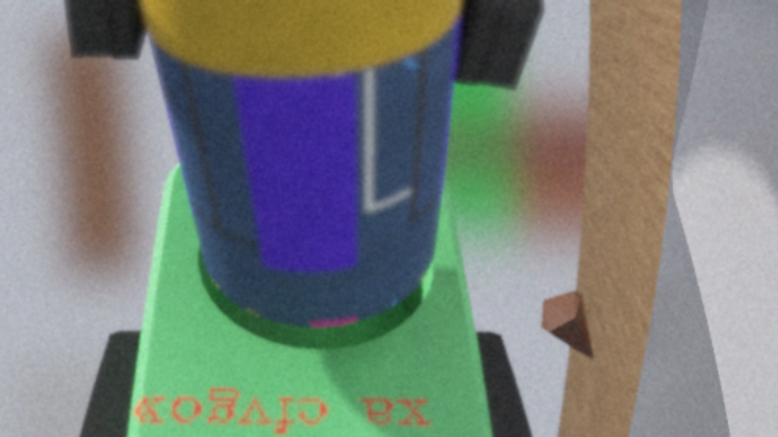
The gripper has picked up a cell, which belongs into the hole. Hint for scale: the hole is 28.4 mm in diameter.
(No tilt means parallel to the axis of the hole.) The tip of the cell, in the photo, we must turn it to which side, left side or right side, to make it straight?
left

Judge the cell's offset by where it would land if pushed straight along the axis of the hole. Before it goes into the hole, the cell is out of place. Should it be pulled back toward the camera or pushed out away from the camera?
Pushed out

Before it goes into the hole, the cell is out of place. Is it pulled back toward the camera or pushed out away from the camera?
Pulled back
